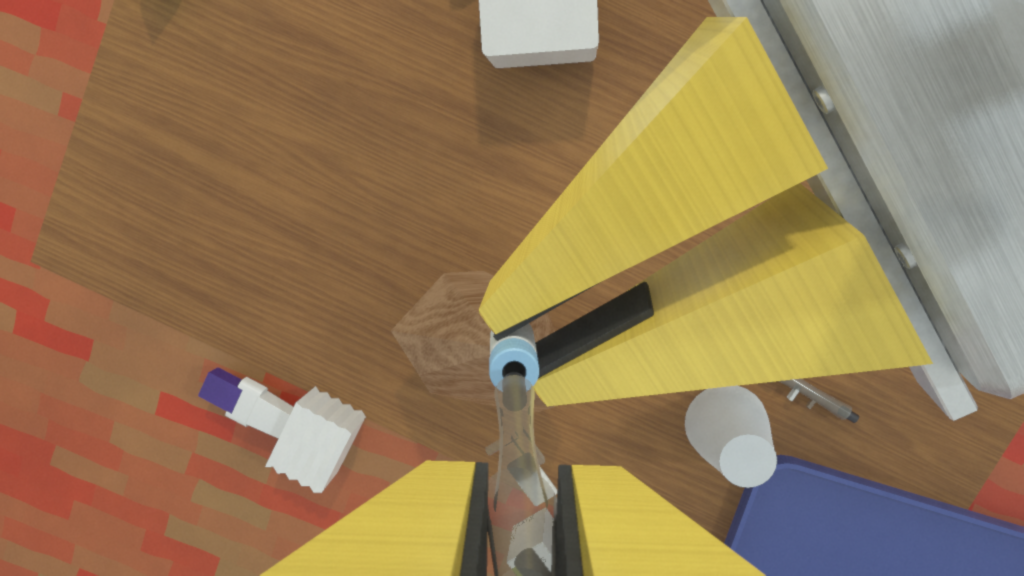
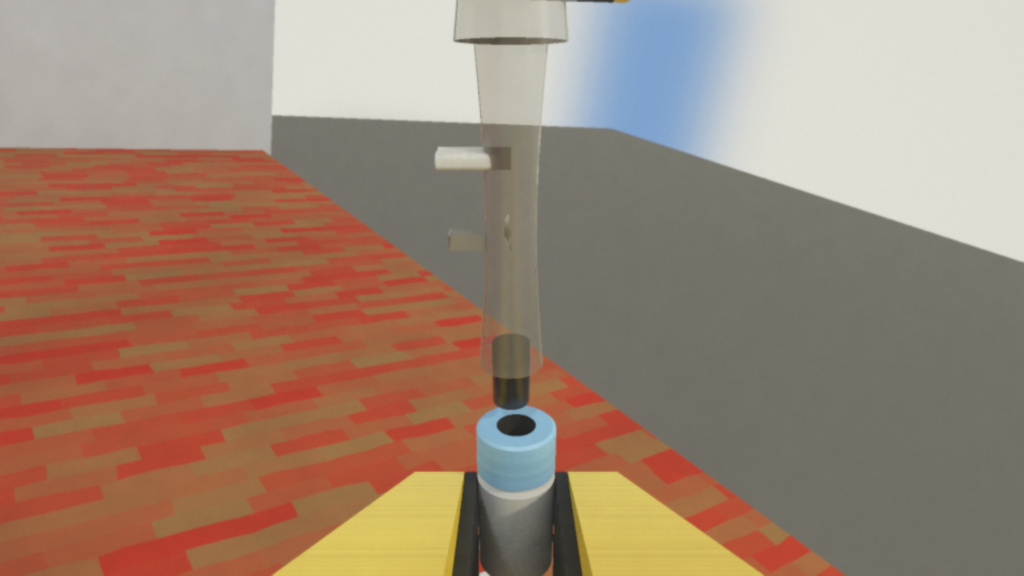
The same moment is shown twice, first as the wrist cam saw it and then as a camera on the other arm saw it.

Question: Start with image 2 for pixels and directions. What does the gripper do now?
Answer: Move the grasped insert 0.7 mm right and 0.7 mm to the near side. Then guide it straight in.
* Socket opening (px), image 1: (514, 372)
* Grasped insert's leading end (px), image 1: (513, 382)
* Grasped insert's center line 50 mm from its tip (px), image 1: (521, 521)
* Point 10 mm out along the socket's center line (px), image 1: (515, 391)
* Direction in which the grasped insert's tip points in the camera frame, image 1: [-0.02, -0.27, 0.96]
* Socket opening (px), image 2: (516, 425)
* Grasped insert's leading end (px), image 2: (511, 400)
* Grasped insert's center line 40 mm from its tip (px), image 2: (510, 91)
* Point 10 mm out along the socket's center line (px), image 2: (516, 359)
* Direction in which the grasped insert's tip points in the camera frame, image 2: [0.00, 0.92, 0.40]
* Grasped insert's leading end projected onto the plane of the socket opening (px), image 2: (511, 422)
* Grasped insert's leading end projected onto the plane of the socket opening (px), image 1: (513, 376)

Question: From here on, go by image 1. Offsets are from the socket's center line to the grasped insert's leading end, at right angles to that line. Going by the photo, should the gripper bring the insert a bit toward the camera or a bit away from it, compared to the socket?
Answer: A bit toward the camera, 0.9 mm.

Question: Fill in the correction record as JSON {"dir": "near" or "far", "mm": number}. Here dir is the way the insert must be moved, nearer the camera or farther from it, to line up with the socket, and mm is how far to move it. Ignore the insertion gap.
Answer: {"dir": "near", "mm": 0.9}
